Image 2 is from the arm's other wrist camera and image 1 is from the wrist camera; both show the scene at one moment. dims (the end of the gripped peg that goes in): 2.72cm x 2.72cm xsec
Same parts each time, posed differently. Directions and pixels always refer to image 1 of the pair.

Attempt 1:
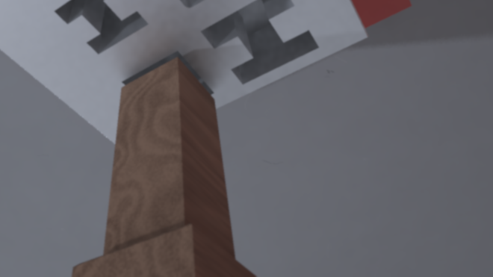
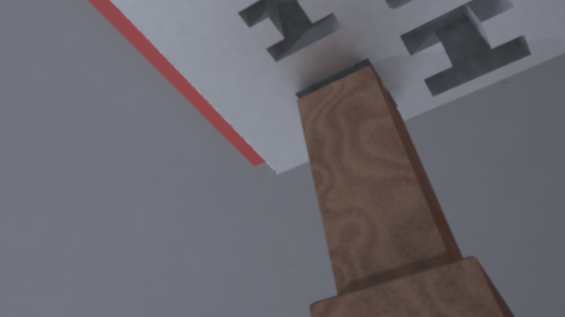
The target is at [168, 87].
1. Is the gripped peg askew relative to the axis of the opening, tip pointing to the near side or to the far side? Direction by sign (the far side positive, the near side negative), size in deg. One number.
0
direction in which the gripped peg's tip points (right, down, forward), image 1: [0.01, -0.65, 0.76]

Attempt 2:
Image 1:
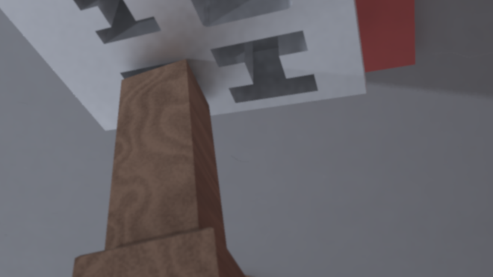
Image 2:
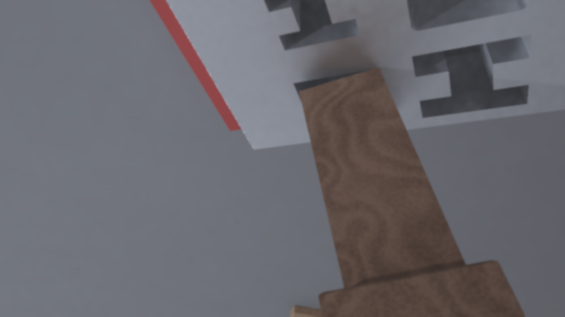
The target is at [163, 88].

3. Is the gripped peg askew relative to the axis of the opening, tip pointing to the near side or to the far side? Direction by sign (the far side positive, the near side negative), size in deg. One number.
8
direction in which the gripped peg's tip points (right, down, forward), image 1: [0.00, -0.66, 0.75]

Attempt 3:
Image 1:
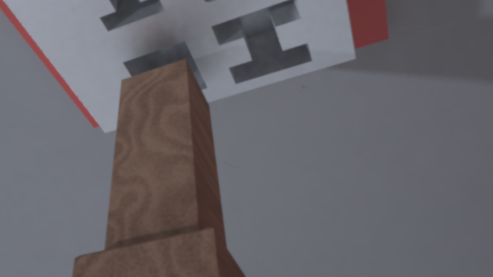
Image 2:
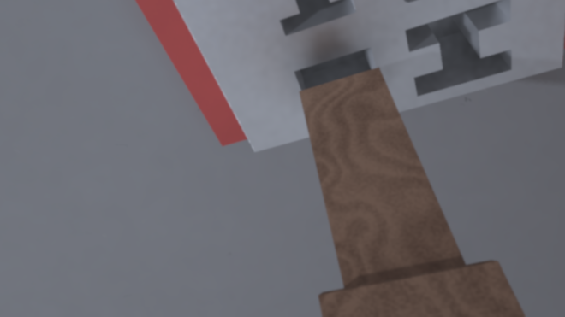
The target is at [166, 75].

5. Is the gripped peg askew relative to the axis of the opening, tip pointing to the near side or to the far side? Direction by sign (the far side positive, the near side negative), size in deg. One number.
0
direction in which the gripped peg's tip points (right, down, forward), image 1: [0.00, -0.66, 0.75]

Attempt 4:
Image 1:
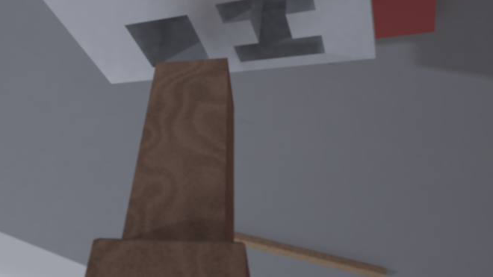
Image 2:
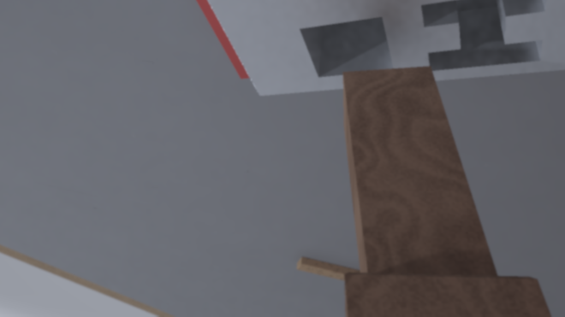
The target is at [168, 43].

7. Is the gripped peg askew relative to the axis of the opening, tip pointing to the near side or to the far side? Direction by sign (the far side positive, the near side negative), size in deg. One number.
10
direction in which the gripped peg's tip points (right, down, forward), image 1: [0.13, -0.69, 0.71]
